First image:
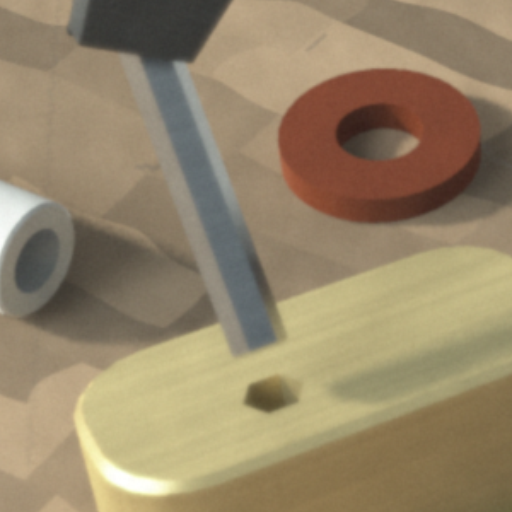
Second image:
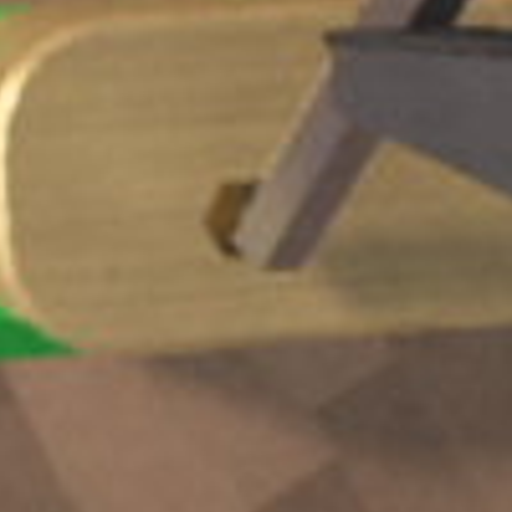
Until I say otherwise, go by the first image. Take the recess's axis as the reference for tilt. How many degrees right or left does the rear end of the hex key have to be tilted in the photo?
9° right.
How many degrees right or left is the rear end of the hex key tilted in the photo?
9° left.
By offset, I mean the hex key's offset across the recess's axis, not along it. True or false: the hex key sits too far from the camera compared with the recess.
False
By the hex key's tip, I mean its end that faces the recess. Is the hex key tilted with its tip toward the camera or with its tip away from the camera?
It's tilted 33° with its tip toward the camera.
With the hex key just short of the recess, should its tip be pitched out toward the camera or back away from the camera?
Back away from the camera
